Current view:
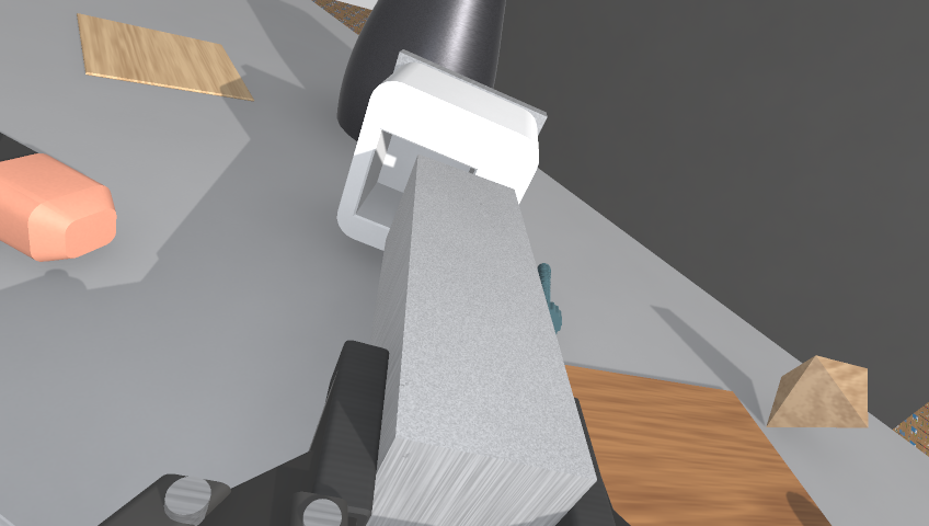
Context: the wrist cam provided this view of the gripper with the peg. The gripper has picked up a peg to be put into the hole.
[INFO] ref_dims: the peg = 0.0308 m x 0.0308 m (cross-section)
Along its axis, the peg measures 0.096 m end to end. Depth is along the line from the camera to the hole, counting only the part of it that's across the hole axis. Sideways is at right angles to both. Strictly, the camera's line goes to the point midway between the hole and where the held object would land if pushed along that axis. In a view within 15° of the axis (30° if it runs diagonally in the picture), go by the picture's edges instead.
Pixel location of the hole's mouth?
(412, 193)
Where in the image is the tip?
(448, 215)
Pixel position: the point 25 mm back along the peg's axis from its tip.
(450, 259)
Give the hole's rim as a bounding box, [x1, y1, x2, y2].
[354, 130, 475, 249]
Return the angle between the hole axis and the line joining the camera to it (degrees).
26
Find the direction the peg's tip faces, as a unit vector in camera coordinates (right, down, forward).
[-0.05, -0.57, 0.82]
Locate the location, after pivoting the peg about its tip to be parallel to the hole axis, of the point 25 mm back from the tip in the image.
(436, 254)
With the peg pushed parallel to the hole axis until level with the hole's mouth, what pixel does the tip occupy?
(453, 199)
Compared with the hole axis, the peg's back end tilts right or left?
Right
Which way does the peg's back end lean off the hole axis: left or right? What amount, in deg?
9° right
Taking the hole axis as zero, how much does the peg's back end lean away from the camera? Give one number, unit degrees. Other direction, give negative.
0
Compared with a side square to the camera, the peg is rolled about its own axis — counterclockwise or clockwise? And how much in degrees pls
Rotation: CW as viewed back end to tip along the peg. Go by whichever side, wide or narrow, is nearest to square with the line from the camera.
23° clockwise
